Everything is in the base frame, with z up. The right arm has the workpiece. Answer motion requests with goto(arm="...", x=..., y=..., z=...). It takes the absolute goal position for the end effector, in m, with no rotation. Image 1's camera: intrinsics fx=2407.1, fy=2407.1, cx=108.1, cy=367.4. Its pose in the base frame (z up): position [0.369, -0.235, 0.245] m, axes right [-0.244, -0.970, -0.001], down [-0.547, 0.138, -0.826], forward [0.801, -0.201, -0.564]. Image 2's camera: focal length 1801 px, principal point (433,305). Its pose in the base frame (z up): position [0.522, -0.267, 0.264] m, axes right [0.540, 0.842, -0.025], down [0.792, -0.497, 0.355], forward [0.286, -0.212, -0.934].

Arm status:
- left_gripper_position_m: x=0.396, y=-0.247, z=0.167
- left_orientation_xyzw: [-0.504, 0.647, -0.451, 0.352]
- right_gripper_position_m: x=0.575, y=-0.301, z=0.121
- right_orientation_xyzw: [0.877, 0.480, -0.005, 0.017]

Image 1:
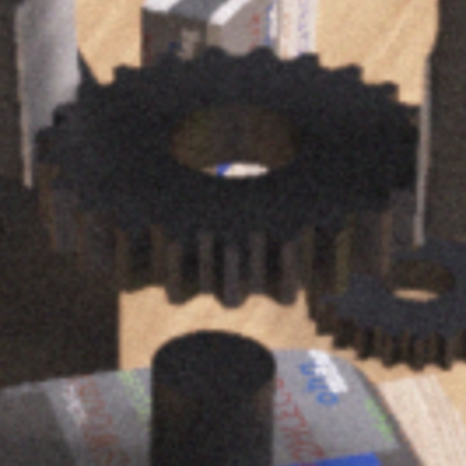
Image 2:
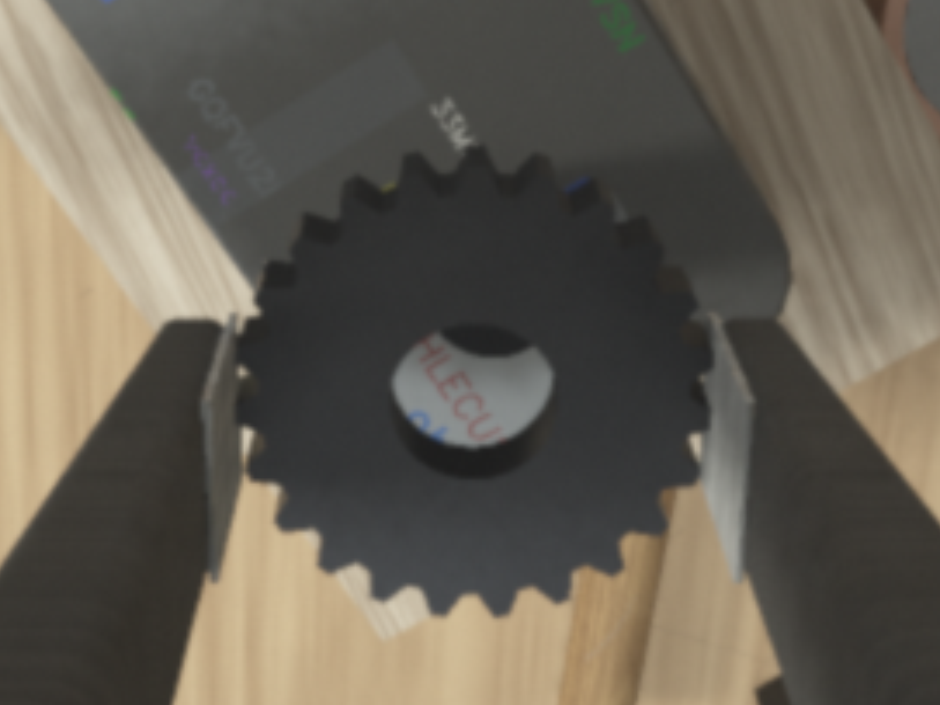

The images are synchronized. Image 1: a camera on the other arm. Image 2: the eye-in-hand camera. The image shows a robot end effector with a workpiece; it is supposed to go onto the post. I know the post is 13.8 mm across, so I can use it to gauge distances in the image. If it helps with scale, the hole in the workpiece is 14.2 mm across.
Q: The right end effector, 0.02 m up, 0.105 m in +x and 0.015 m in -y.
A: goto(arm="right", x=0.680, y=-0.316, z=0.141)
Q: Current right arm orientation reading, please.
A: [0.877, 0.480, -0.005, 0.017]
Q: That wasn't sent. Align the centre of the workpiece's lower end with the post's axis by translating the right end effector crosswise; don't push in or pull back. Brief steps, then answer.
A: Now at x=0.575, y=-0.301, z=0.121
Move by x=0.002, y=0.001, z=0.000
x: 0.575 + 0.002 = 0.577
y: -0.301 + 0.001 = -0.300
z: 0.121 + 0.000 = 0.121
Answer: goto(arm="right", x=0.577, y=-0.300, z=0.121)
